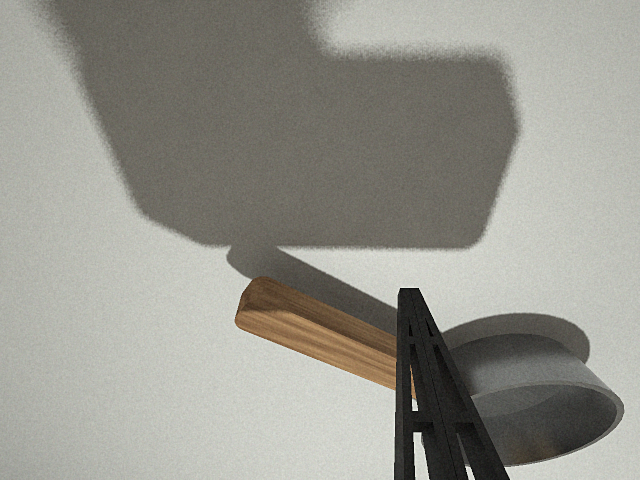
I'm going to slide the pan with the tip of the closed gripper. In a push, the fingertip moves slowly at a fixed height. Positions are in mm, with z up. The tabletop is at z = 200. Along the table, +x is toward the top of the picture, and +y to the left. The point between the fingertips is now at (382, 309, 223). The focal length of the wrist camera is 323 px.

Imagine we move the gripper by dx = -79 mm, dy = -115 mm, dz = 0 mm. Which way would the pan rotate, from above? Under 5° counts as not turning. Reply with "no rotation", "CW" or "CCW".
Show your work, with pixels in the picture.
The push goes from (408, 291) to (590, 391).
In the picture, it goes mostly right.
The center of mass is at (486, 390). Projected to the push's height, it's at (493, 408).
The push's line passes above the center of mass.
Pushing right, above the center of mass, turns it clockwise.
Answer: CW

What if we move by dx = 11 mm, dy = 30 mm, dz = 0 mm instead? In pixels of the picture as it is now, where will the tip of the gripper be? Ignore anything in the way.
(337, 272)

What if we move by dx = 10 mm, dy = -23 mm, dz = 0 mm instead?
(469, 273)

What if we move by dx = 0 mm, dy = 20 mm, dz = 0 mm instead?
(360, 291)
